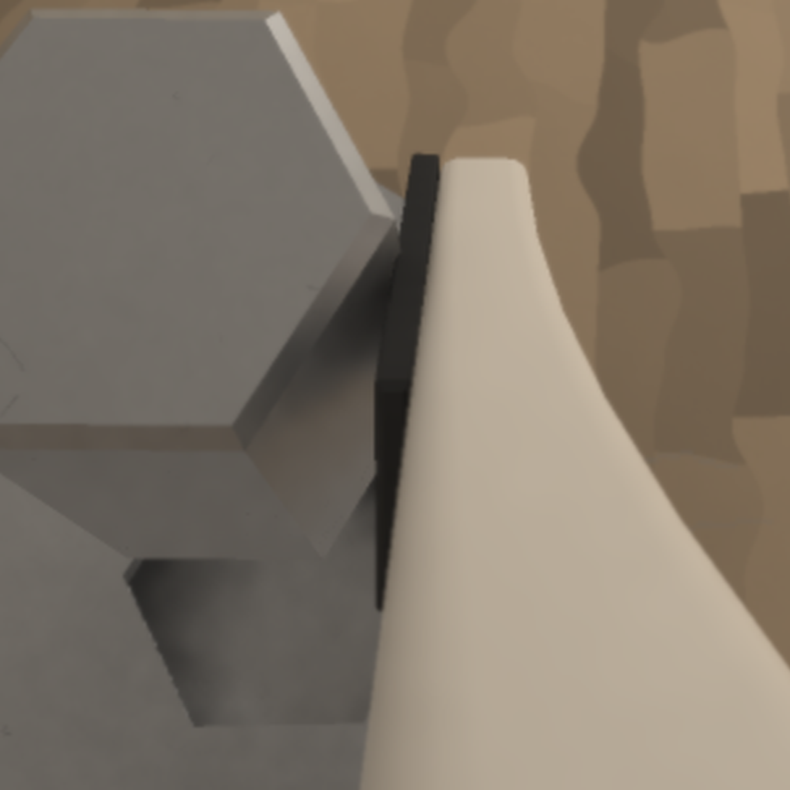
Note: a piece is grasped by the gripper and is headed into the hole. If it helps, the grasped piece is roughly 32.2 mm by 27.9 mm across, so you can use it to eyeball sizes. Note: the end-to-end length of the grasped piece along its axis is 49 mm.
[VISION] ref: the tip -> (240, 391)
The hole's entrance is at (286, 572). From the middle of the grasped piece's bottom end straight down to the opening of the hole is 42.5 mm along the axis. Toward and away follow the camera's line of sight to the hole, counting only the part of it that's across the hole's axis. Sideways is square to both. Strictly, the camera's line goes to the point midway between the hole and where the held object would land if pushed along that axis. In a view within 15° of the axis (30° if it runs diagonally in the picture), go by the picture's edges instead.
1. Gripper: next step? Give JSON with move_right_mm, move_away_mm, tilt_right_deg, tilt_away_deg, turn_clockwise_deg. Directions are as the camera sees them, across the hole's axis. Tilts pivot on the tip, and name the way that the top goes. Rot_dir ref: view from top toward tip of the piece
{"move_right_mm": -1.9, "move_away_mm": -4.0, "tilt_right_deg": 3, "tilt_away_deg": 7, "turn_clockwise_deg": -2}
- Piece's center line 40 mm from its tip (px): (153, 253)
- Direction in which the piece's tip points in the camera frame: [-0.01, 0.44, 0.90]
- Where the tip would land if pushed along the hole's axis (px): (290, 530)
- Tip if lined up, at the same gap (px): (235, 441)
